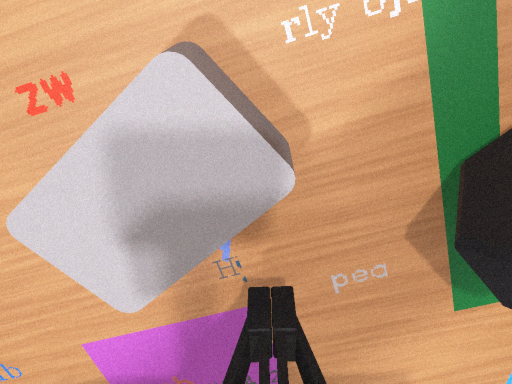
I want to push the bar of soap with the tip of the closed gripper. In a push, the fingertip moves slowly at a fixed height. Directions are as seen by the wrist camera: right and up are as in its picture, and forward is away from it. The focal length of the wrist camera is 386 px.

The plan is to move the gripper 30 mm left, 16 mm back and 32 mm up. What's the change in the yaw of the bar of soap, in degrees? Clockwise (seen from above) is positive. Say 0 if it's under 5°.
0

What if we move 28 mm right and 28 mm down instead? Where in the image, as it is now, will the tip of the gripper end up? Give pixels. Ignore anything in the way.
[346, 376]

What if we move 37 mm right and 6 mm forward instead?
[365, 294]

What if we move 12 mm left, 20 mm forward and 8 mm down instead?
[240, 306]
